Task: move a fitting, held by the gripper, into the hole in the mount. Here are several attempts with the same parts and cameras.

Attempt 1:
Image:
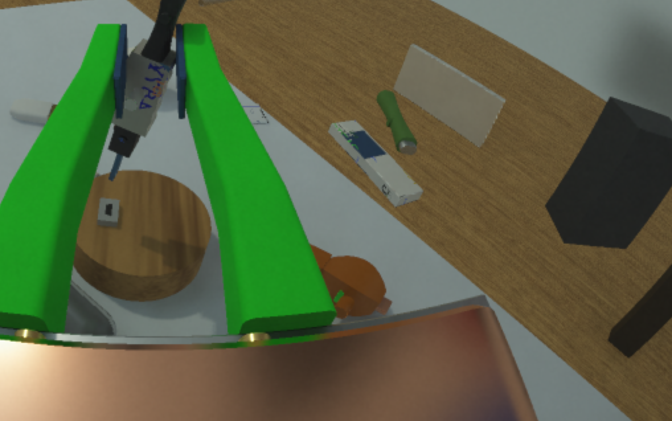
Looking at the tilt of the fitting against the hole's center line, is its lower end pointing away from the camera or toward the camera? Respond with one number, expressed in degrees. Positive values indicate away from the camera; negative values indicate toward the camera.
-4

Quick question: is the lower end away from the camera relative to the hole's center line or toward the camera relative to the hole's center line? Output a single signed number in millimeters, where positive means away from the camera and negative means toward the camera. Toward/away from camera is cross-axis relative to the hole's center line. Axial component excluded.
-2.8

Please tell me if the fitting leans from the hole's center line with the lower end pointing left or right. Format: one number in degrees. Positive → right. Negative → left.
-10

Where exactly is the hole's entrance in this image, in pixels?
(108, 209)

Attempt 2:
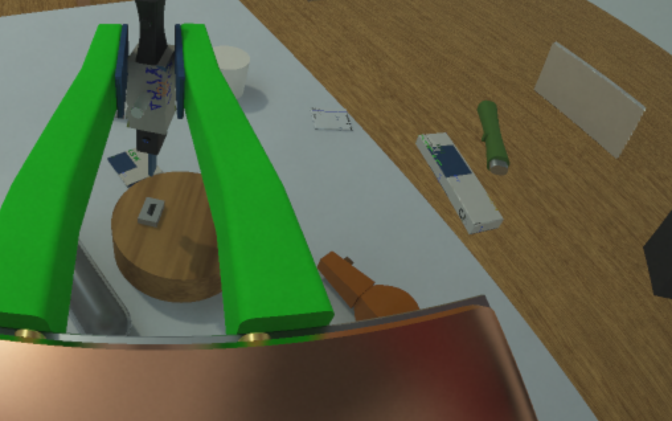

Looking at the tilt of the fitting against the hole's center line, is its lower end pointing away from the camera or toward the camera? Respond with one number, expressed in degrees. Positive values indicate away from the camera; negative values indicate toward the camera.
0

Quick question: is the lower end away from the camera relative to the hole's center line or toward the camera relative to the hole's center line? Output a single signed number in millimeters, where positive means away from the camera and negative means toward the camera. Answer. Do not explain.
-0.1

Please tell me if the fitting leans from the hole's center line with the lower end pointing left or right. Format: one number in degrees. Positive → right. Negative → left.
0

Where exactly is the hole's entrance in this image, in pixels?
(151, 209)

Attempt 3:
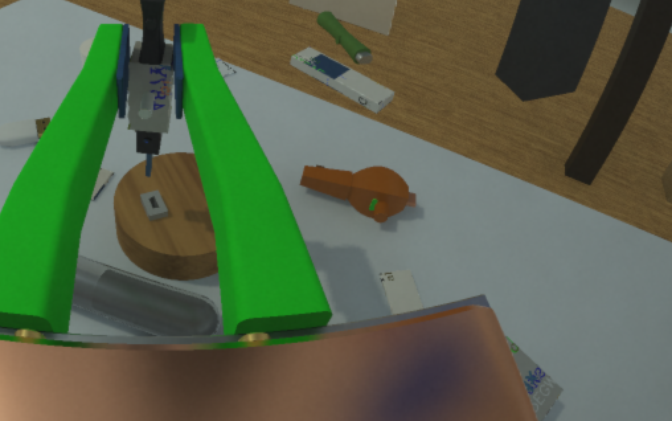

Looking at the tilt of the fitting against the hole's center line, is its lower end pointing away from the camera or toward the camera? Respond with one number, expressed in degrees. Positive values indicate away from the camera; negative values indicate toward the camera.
-1

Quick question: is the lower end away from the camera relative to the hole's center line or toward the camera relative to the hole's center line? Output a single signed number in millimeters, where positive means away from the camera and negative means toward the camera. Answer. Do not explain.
-0.6

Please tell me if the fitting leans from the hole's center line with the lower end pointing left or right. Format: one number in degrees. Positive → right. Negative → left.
-2

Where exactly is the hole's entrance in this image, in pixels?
(153, 202)

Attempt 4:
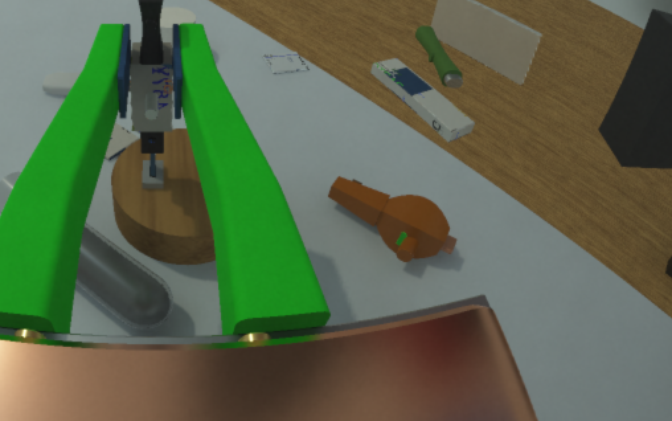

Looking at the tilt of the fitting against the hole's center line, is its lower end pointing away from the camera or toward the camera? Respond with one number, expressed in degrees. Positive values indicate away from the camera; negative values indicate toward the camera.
0

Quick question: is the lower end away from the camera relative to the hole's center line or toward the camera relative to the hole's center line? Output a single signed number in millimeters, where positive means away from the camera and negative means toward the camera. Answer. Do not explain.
0.0

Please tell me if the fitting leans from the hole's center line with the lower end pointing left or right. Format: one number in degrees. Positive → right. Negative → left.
0

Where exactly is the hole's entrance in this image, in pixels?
(152, 171)

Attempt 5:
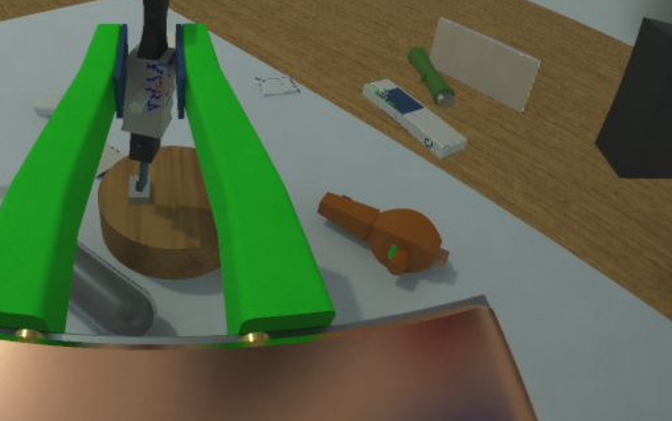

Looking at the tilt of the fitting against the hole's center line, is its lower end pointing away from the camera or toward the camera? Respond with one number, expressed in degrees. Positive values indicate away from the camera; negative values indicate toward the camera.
-6

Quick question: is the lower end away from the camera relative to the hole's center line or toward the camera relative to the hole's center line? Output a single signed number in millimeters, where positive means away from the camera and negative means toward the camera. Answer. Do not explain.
-7.0

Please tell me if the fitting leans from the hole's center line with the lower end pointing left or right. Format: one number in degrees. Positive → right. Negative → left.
-5

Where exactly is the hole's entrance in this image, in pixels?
(139, 185)

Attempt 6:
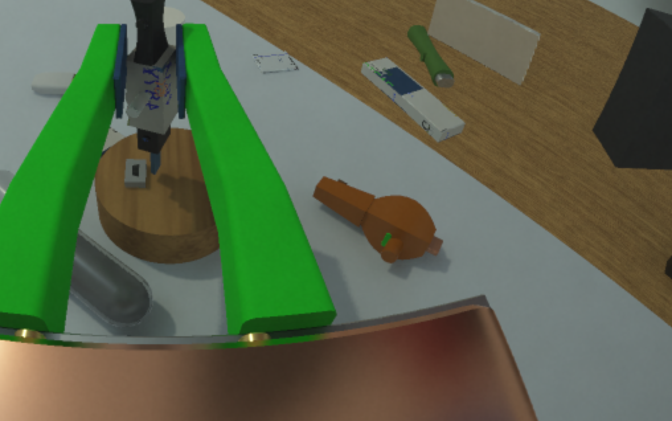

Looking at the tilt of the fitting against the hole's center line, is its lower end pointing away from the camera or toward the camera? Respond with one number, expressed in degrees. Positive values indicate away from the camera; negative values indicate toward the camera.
1

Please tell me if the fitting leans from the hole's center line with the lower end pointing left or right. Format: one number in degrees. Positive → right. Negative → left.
1

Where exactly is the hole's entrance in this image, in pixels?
(135, 170)

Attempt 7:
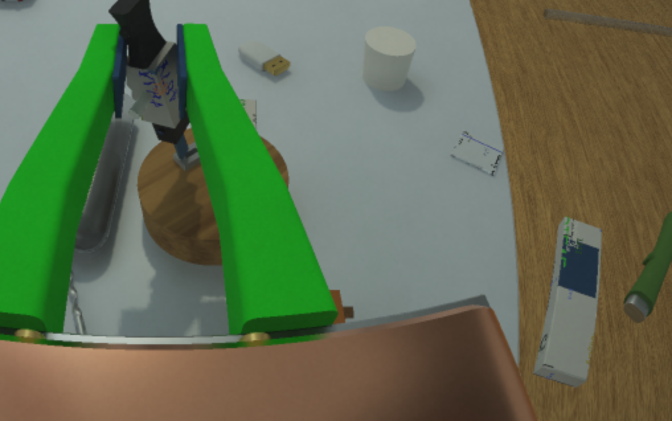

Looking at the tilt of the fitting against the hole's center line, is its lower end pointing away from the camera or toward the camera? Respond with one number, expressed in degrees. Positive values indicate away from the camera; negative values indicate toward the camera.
5

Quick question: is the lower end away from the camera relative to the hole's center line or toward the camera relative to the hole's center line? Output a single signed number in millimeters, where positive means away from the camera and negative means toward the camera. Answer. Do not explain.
-1.9

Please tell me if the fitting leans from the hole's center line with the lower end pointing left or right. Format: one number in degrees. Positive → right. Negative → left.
9

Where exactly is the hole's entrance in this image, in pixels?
(191, 152)

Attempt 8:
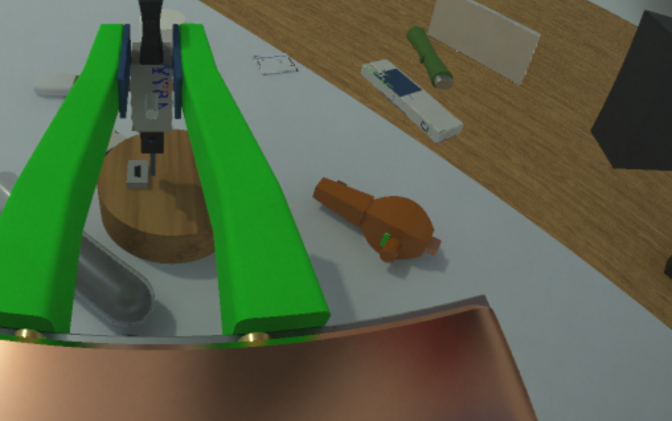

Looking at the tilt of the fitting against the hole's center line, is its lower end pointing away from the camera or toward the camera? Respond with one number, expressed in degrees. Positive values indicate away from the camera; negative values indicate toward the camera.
0

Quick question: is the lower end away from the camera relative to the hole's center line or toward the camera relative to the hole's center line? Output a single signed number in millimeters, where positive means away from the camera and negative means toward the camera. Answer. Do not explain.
-2.5

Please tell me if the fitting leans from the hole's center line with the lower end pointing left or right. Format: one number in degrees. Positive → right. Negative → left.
0

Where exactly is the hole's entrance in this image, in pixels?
(137, 171)
